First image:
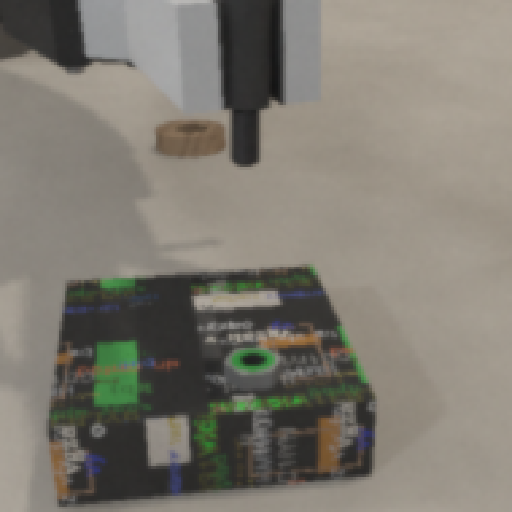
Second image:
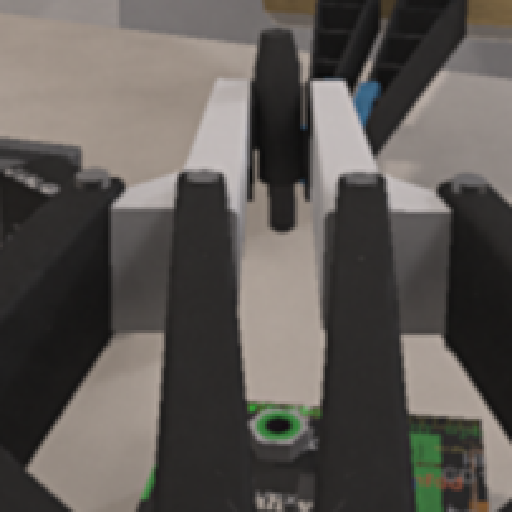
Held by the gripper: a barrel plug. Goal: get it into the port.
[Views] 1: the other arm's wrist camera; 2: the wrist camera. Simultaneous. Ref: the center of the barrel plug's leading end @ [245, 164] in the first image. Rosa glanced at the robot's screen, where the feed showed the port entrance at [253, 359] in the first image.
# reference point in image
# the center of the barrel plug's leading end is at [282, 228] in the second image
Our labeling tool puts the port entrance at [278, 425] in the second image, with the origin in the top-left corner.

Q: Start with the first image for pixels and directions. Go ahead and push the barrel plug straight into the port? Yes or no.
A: No. Shift the barrel plug 0.8 mm to the right and 1.4 mm away from the viewer. Then guide it straight in.
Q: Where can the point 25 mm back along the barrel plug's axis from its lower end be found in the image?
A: [246, 24]
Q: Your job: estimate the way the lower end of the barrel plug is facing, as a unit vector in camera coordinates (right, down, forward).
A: [-0.02, 0.89, 0.45]
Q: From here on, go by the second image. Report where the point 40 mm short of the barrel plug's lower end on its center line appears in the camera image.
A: [276, 34]
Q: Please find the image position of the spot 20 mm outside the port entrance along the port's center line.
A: [277, 337]
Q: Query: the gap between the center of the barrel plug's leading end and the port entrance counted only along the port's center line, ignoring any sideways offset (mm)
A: 43.3 mm
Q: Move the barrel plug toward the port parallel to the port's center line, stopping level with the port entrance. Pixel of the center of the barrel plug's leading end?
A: [284, 422]
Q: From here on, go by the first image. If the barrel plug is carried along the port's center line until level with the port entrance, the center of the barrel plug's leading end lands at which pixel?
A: [249, 363]
